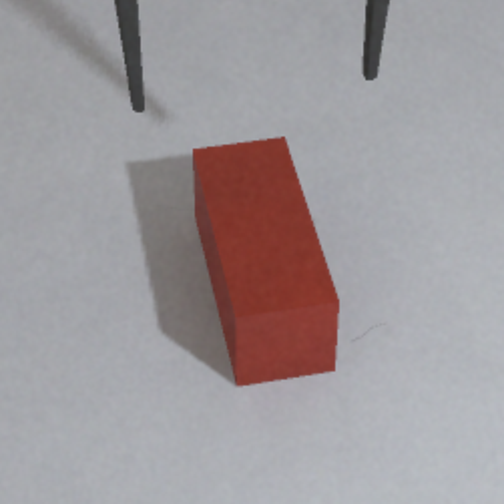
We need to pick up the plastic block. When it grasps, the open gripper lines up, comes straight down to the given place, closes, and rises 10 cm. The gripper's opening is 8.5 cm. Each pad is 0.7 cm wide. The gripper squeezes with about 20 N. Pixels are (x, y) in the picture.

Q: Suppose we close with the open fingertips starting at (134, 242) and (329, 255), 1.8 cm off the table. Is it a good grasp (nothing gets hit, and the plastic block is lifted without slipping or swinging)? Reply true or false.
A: true
